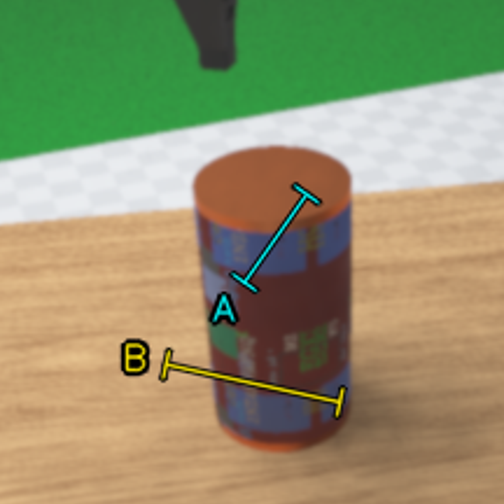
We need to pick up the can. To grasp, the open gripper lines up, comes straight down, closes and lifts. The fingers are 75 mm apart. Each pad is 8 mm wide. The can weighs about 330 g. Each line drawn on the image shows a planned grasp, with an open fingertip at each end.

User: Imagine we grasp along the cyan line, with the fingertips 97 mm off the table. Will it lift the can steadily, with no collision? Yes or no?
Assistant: Yes
